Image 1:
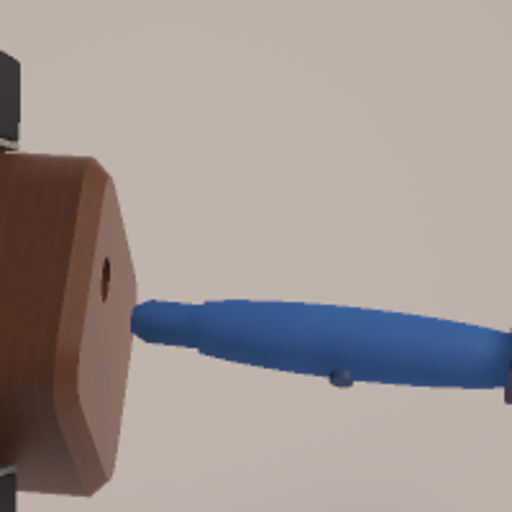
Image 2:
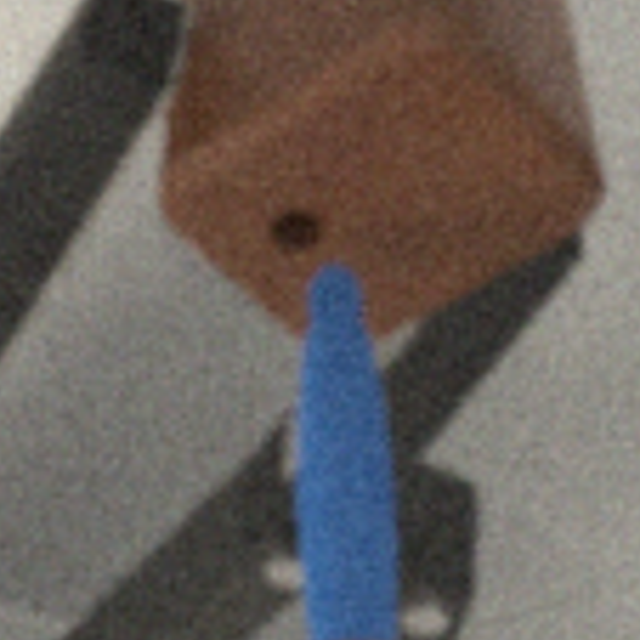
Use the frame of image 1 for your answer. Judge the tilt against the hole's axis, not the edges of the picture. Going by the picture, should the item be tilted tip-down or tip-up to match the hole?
tip-down
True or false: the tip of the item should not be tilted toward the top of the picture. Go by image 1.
True
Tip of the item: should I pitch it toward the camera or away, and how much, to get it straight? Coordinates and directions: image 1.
Toward, 2°
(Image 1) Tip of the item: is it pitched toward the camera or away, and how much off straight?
Away, 2°
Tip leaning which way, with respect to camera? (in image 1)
Away from the camera.
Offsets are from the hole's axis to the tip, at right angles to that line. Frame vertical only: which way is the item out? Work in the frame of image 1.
Toward the bottom
